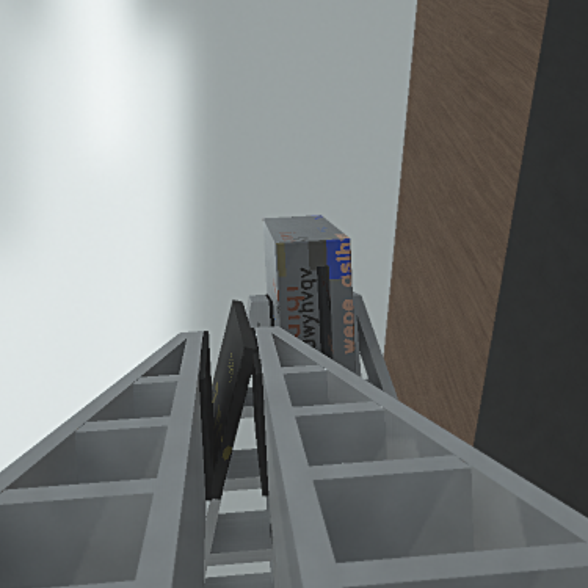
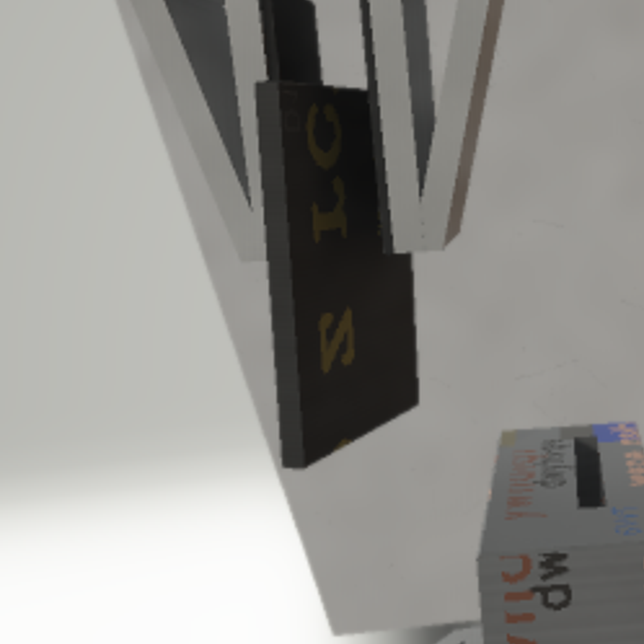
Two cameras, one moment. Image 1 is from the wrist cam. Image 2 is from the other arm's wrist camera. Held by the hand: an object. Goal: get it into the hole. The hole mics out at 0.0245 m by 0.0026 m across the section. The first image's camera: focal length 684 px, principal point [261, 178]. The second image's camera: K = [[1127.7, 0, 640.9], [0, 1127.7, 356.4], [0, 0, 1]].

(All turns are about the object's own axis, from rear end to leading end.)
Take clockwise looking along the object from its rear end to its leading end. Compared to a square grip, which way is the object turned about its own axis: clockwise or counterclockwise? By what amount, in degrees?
17 degrees clockwise
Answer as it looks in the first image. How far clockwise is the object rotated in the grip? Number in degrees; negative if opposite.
17
